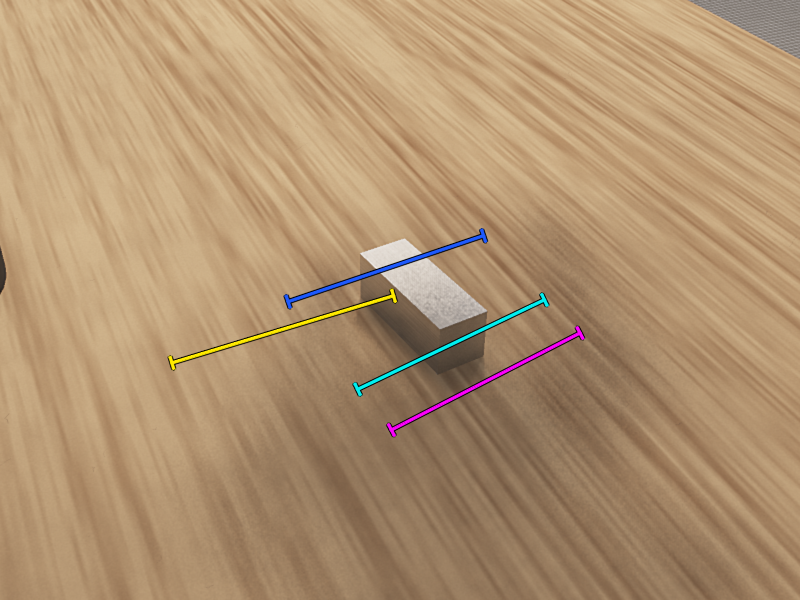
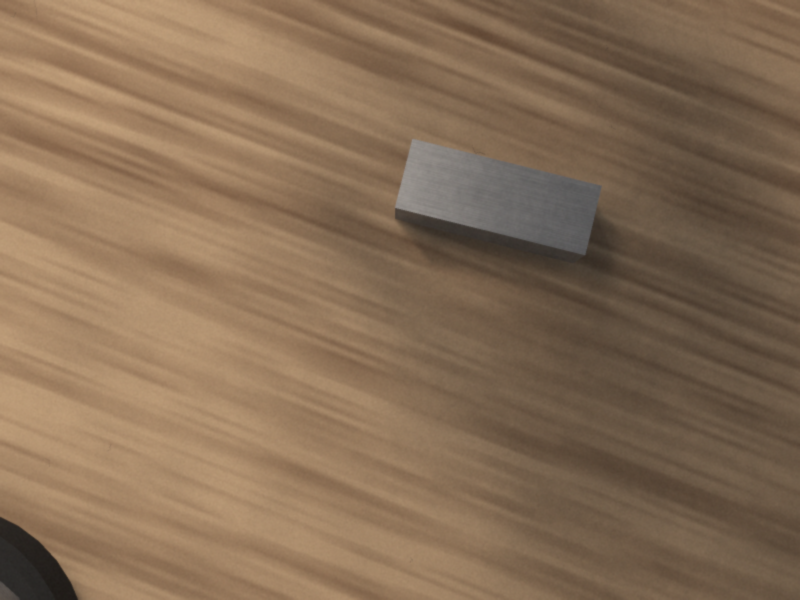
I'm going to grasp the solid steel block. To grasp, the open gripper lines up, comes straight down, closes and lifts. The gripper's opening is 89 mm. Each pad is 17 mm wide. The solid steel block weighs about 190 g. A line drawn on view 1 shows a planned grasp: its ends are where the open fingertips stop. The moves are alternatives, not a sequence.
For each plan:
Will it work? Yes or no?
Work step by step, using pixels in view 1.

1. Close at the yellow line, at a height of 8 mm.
Open fingertips: (171, 362) and (393, 295)
Way in: a finger hits the solid steel block at (403, 279).
Answer: No

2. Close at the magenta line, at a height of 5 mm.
Open fingertips: (391, 429) and (579, 333)
Way in: clear.
Between the pads: nothing. They close 7 mm to the side of it.
Answer: No
